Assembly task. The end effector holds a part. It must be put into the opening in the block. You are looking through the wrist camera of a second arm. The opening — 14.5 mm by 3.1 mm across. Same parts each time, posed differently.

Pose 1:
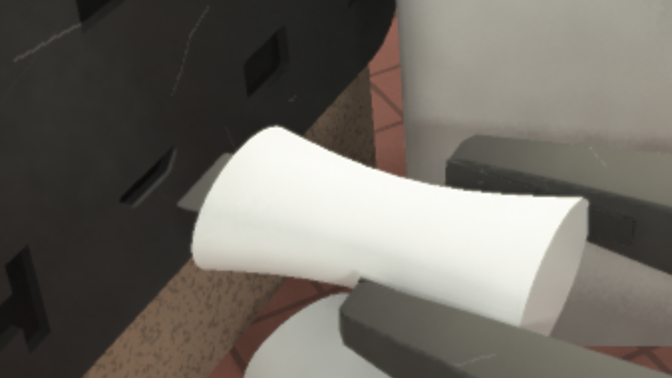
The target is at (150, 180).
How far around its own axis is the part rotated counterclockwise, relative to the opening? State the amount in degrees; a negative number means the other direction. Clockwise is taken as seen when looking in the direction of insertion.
0
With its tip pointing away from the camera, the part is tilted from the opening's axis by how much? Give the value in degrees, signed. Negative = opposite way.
-1
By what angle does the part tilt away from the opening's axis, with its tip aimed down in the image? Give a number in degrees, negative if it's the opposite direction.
1
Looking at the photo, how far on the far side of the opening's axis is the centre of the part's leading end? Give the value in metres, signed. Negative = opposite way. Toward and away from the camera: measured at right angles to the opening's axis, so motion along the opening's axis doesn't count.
-0.001
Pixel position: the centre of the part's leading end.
(201, 184)

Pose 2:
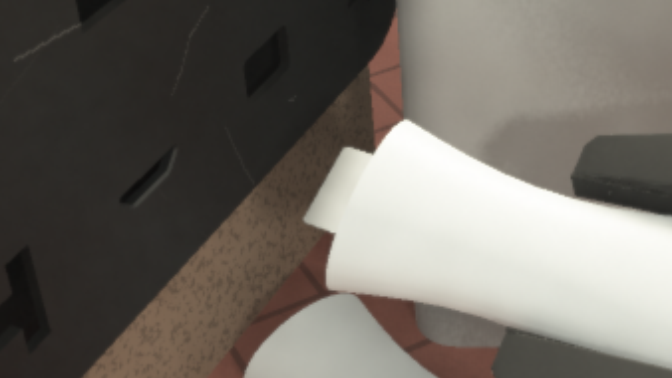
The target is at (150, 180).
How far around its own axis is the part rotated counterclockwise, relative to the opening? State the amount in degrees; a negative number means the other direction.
18
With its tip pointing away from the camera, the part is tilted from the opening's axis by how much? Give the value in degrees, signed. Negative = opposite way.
-4
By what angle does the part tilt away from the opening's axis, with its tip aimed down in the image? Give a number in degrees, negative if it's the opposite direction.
-3
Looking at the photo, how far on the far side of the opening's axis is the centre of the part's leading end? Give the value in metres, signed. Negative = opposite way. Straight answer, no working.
0.002
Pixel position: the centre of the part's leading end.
(324, 187)

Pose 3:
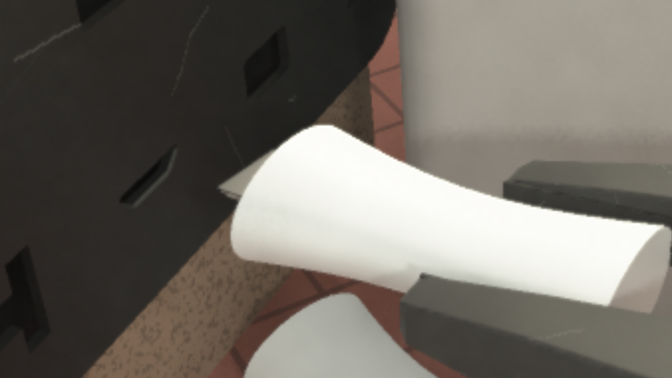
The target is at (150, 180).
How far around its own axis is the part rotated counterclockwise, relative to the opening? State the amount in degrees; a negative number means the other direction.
-11
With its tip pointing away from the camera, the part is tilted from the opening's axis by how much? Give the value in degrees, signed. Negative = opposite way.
1
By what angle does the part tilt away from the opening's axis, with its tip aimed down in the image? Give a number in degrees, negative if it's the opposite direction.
-3
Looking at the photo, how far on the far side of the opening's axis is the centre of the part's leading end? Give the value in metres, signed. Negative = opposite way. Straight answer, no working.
-0.012
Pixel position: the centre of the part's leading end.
(245, 175)

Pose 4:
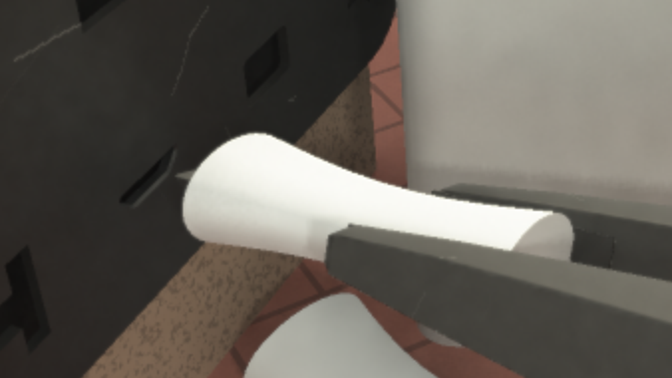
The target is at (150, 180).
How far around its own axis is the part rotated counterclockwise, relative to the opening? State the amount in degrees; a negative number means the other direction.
-25
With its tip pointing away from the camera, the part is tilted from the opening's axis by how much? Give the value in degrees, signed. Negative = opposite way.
2
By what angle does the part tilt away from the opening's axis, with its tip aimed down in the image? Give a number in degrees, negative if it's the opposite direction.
-1
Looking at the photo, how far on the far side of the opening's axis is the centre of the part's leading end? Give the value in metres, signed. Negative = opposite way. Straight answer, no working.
0.002
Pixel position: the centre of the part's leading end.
(199, 175)

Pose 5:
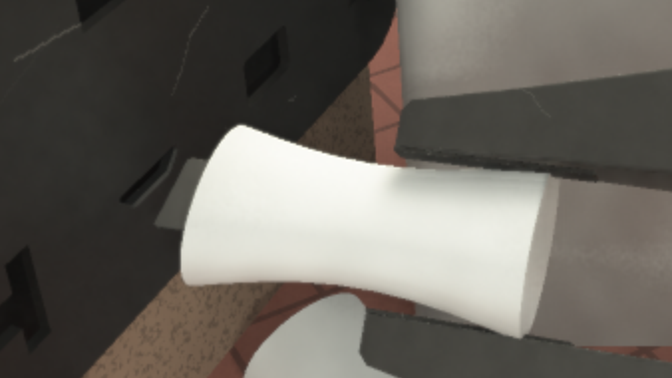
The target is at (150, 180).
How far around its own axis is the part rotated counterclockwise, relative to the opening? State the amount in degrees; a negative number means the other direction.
9
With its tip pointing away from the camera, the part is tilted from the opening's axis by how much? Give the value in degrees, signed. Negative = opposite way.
-7
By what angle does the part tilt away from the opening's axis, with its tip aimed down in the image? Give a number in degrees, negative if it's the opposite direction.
7
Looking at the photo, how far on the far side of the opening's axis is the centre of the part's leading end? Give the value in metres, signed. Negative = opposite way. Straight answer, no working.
-0.003
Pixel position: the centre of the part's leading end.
(172, 196)

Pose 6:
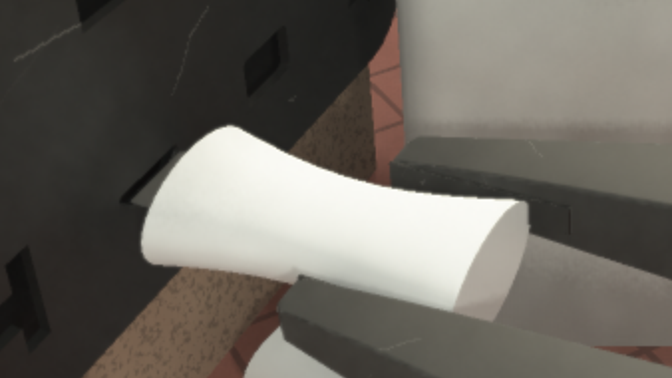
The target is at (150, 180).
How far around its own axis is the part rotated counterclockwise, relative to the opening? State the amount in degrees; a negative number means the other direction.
0
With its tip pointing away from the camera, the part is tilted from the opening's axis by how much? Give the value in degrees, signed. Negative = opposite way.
0
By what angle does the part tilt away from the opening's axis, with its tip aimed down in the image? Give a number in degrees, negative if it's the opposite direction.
0
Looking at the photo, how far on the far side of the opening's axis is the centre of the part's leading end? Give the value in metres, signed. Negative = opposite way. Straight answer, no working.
0.000
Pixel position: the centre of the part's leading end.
(156, 182)

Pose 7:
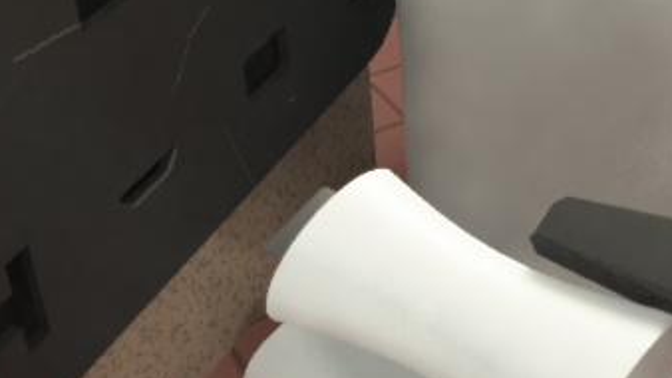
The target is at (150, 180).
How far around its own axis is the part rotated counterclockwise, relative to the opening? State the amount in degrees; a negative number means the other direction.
10
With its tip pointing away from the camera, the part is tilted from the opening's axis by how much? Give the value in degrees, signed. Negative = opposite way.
7
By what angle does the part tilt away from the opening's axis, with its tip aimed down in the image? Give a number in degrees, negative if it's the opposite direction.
-10
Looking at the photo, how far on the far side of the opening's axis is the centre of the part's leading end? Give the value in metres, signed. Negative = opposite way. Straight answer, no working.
0.000
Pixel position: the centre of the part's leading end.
(294, 222)

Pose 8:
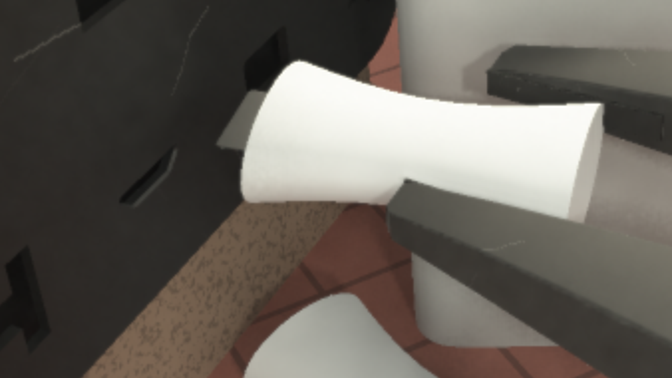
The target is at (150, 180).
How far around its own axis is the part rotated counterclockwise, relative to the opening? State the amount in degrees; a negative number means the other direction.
5
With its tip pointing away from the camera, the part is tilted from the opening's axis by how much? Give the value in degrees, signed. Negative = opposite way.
-7
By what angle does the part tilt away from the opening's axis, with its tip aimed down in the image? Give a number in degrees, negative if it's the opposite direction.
5
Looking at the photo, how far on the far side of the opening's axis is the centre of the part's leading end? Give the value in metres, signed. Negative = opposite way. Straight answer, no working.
0.008
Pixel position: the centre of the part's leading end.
(233, 123)
